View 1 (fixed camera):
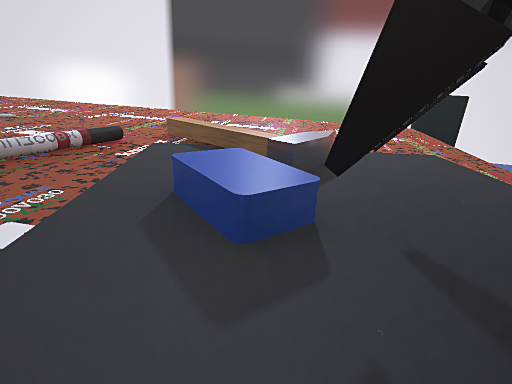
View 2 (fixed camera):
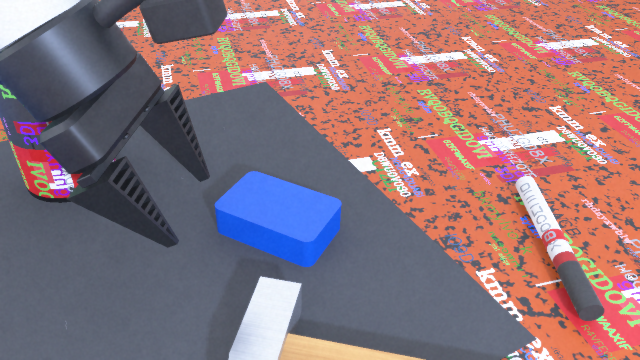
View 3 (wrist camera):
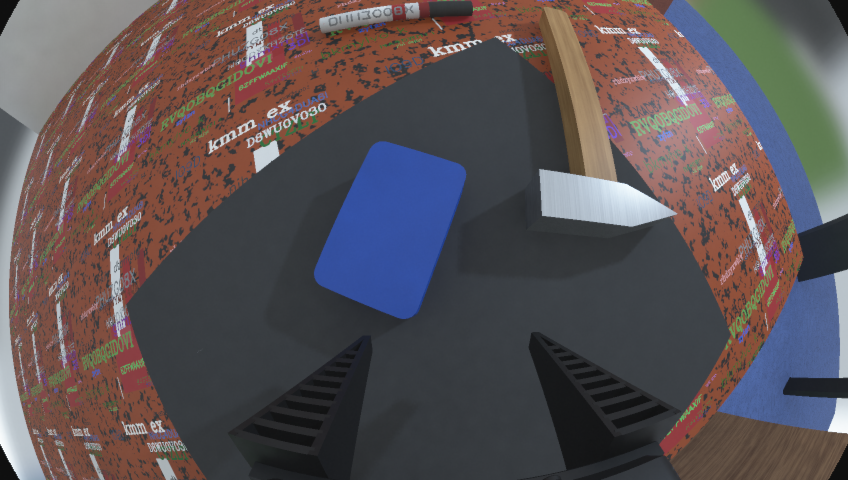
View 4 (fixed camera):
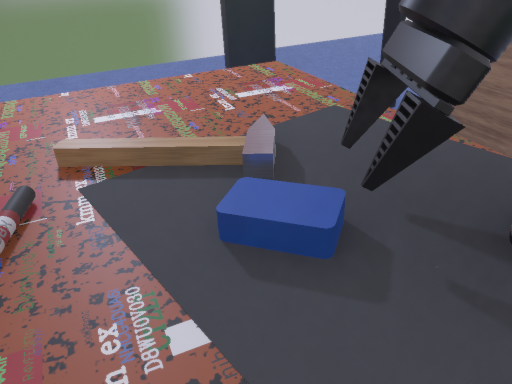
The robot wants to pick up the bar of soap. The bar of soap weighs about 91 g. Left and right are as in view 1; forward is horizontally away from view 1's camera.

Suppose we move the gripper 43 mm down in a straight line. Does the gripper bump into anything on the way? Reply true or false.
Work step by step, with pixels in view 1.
Path of the gripper's tip: (354, 156) to (342, 225)
Height above the table: 36 mm to -7 mm
After 34 mm, a finger hits the table at (327, 242).
Answer: true
